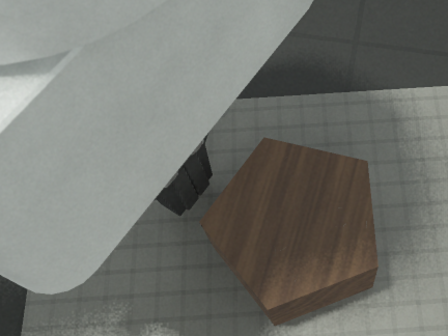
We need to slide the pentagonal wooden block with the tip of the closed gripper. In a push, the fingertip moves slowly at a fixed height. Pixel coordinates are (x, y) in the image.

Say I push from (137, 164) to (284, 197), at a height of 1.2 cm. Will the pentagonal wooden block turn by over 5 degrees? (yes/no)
yes
